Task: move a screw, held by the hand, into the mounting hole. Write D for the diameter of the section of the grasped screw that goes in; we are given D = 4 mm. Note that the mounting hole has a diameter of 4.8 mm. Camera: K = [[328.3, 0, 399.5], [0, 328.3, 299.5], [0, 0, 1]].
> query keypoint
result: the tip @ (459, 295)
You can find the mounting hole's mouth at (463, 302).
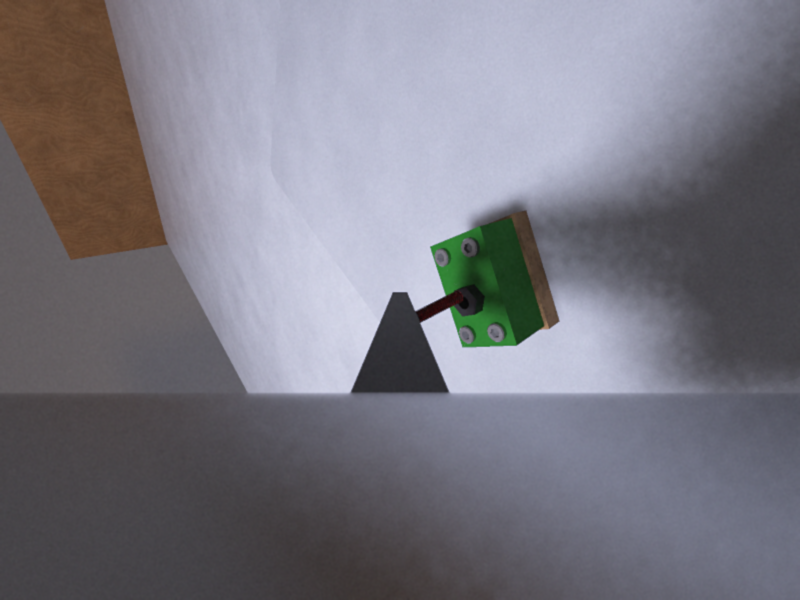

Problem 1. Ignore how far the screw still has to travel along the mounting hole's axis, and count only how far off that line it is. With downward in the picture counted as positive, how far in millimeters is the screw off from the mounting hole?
-2.7 mm

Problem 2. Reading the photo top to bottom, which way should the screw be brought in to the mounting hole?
Toward the bottom

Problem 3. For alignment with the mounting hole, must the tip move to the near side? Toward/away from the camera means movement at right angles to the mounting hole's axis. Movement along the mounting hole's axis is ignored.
no

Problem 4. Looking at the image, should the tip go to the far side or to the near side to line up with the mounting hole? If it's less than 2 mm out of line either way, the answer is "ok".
far side

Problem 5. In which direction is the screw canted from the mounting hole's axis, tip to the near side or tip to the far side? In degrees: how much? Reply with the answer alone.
near side, 10°

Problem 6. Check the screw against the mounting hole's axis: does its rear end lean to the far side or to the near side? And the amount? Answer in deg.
far side, 10°

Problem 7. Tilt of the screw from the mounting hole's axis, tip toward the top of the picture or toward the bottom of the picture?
up

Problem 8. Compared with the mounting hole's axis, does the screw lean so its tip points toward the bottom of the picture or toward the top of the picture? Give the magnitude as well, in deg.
up, 3°

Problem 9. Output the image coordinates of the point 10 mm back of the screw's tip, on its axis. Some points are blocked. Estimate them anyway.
(435, 308)

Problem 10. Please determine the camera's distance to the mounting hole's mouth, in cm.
11.6 cm

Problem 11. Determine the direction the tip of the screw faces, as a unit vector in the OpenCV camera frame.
[0.81, -0.38, 0.46]

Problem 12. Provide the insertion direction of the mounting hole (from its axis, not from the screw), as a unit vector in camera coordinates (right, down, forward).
[0.74, -0.29, 0.60]

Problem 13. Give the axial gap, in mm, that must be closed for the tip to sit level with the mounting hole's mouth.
7.3 mm

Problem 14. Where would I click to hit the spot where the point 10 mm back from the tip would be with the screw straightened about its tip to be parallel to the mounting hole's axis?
(437, 305)

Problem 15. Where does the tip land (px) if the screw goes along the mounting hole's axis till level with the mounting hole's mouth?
(473, 289)
